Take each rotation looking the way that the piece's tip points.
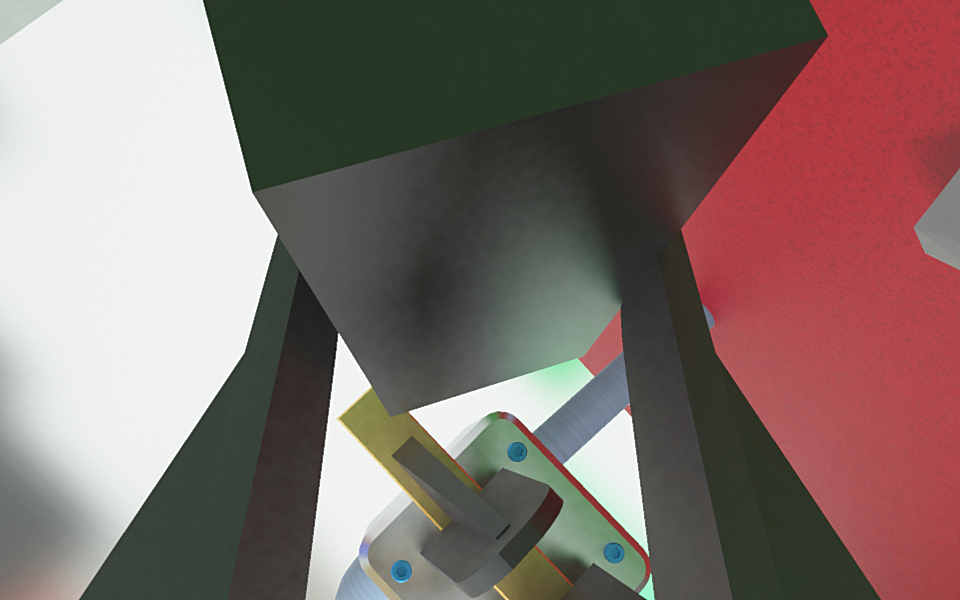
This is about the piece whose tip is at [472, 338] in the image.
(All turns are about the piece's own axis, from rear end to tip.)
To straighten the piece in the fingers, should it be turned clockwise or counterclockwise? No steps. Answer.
clockwise
